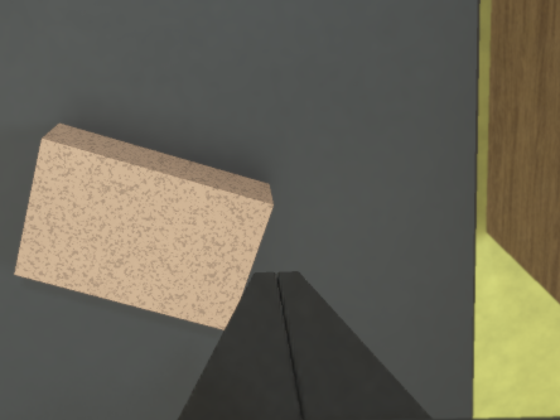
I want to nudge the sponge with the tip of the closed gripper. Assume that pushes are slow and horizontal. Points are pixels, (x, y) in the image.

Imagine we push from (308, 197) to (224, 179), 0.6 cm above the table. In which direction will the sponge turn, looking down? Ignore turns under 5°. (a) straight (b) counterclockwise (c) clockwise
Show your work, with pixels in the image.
In the image, it goes mostly left.
The center of mass is at (144, 228). Projected to the push's height, it's at (146, 221).
The push's line passes above the center of mass.
Pushing left, above the center of mass, turns it counterclockwise.
Answer: b
